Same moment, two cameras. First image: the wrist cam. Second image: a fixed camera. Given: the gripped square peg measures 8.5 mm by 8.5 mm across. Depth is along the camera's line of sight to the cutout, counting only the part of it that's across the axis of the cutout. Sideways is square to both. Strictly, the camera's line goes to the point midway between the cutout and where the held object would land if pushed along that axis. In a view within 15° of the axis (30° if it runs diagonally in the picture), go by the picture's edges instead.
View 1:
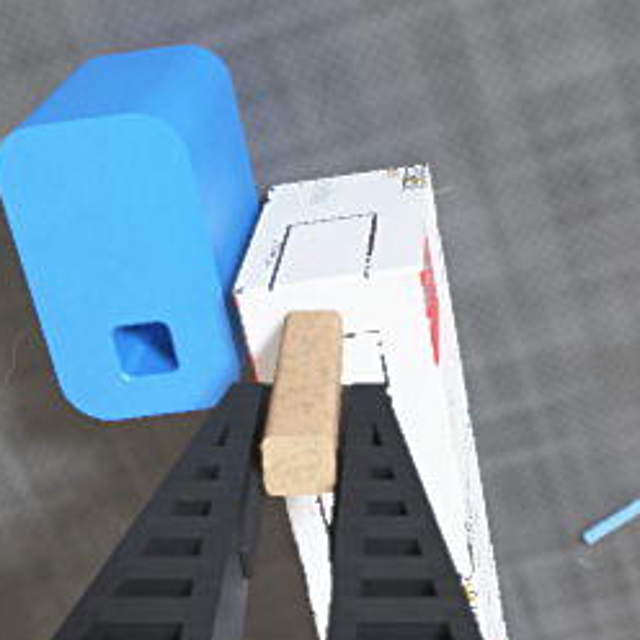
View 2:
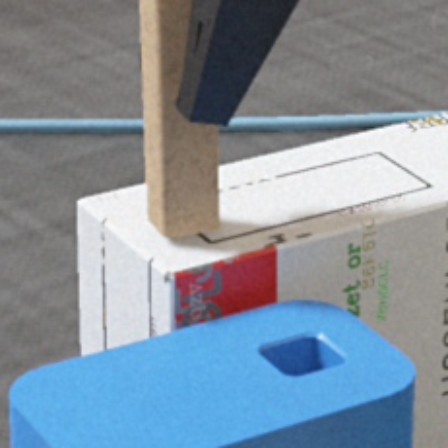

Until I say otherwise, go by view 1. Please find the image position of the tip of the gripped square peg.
[314, 335]
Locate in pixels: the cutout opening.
[144, 351]
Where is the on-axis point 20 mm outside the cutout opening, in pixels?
[114, 415]
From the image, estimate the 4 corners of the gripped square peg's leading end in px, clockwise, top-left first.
[283, 309], [342, 308], [344, 360], [287, 361]
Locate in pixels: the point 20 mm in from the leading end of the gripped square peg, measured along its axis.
[306, 400]
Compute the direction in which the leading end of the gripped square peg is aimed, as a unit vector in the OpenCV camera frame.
[-0.04, -0.45, 0.89]
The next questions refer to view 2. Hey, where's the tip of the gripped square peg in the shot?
[183, 222]
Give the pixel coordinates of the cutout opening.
[302, 353]
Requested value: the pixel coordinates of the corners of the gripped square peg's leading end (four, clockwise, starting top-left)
[144, 216], [202, 206], [223, 228], [164, 239]
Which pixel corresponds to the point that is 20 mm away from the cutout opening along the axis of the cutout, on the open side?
[304, 213]
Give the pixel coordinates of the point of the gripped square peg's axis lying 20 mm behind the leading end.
[179, 85]
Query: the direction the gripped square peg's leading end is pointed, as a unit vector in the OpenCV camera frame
[-0.01, 0.95, 0.30]
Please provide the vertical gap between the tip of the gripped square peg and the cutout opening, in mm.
8
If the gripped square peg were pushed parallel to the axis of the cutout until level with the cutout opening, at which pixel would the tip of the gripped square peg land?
[184, 273]
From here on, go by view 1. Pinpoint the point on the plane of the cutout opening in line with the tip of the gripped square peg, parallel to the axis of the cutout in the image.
[319, 312]
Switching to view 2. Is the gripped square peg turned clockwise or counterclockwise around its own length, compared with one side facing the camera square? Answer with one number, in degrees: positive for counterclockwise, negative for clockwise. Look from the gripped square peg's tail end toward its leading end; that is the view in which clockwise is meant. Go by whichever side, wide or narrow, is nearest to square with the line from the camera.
19
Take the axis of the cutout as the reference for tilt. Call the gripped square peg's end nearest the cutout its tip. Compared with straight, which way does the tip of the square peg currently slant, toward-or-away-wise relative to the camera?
Toward the camera
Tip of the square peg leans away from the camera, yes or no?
No
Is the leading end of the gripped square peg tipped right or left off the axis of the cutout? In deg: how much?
1° right
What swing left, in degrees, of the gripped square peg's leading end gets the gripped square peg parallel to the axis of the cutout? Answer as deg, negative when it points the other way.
1
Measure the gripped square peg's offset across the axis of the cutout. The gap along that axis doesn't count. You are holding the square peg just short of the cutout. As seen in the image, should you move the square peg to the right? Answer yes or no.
Yes
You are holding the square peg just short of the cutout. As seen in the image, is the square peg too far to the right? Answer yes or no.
No
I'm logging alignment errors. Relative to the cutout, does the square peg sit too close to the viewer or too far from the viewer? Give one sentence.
It sits too far from the viewer.
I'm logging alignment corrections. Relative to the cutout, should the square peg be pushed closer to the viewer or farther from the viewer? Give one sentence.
It should be pushed closer to the viewer.
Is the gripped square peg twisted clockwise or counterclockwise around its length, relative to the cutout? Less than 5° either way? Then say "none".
Clockwise
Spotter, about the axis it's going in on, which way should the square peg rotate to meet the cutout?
Counterclockwise
